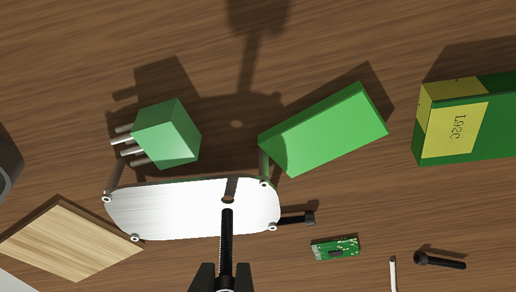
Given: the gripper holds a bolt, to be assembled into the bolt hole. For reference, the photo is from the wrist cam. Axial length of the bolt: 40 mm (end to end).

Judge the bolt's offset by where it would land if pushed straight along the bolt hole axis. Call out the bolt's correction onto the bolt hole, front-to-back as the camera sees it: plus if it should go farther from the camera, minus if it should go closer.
-2.7 mm
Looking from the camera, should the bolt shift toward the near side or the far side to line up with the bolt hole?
Near side
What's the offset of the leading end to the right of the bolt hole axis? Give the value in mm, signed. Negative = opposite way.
+0.3
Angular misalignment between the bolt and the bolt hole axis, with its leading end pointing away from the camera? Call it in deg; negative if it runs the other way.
-1
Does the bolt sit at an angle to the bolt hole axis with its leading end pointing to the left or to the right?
left
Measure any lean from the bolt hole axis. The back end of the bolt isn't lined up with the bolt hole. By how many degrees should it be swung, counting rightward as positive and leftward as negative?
-2°
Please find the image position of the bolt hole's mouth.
(227,199)
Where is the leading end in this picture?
(227,211)
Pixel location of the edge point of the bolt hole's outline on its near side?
(228,195)
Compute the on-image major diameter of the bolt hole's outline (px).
14 px
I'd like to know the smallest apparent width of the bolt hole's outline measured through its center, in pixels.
8 px
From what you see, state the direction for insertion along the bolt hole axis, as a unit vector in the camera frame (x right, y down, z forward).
[0.00, -0.69, 0.72]
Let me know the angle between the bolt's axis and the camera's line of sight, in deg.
55 degrees
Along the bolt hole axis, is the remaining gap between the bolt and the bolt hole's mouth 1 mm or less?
no
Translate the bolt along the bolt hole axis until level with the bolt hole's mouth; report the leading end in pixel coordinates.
(228,203)
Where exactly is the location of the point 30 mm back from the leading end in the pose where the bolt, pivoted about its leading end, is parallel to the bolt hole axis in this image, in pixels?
(222,269)
